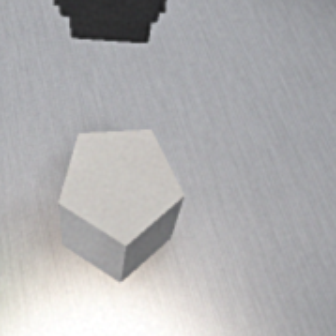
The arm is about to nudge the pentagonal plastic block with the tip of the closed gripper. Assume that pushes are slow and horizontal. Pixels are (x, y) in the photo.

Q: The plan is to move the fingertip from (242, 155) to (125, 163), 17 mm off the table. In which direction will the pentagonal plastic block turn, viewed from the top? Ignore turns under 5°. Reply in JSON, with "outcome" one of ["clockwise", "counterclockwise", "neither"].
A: {"outcome": "counterclockwise"}
